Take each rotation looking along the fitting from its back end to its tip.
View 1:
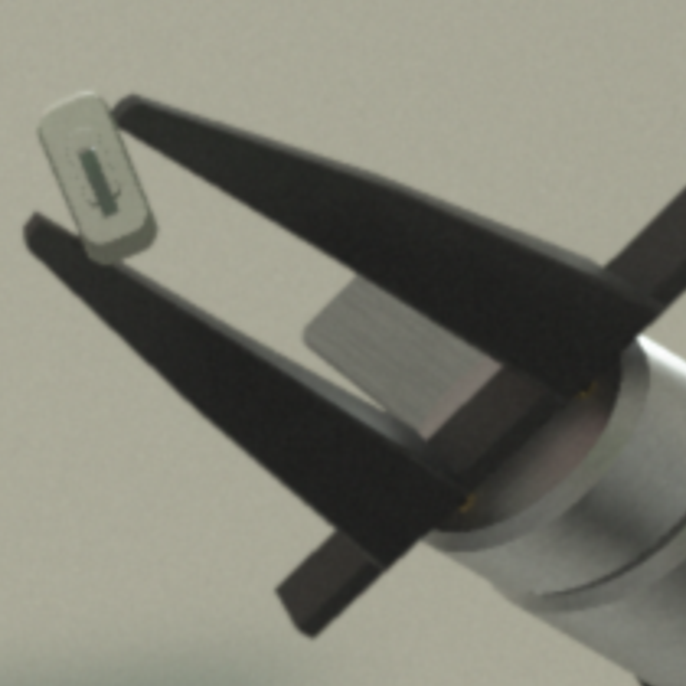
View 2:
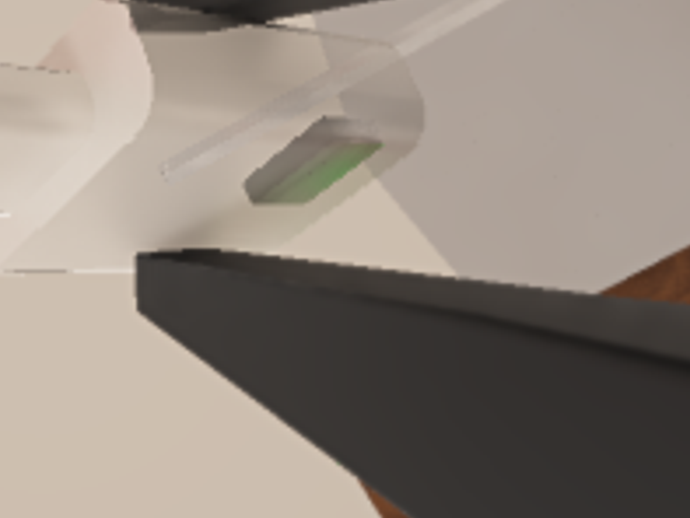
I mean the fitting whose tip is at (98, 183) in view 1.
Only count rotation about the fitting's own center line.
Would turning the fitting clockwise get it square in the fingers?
Yes
